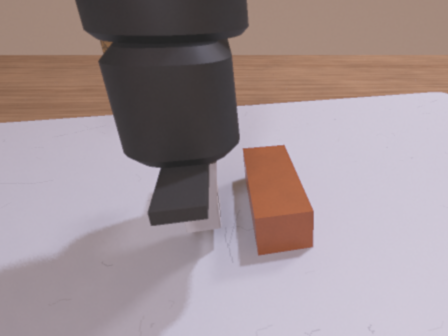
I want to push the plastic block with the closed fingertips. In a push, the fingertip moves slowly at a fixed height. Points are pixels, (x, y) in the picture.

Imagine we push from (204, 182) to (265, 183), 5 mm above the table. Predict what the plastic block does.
It slides, and turns clockwise by about 20° (seen from above).

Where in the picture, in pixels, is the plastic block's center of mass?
(273, 191)
